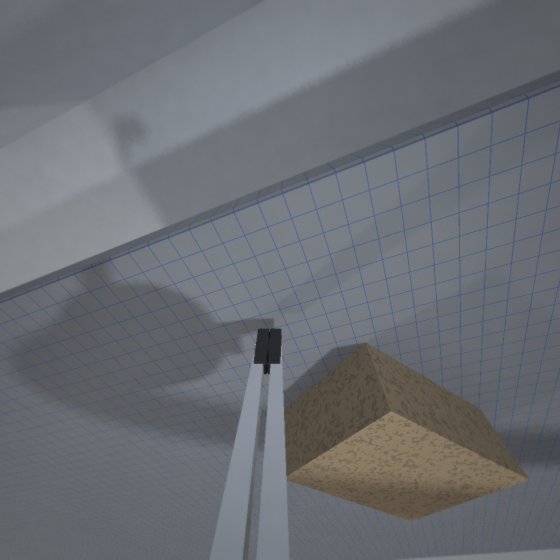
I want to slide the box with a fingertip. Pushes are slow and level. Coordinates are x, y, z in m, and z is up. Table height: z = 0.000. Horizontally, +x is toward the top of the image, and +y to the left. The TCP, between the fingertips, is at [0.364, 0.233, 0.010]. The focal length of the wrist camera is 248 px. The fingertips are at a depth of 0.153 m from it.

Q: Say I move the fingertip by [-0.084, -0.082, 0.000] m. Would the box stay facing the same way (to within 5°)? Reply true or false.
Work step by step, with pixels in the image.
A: The push goes from [270, 333] to [375, 415].
In the image, it goes mostly right.
The center of mass is at [390, 440]. Projected to the push's height, it's at [383, 421].
The push's line passes through the center of mass.
Pushing right, through the center of mass, slides it with almost no turn.
Answer: true

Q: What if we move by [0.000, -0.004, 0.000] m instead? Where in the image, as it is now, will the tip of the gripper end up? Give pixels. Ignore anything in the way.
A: [276, 333]

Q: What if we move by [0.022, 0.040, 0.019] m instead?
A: [187, 325]
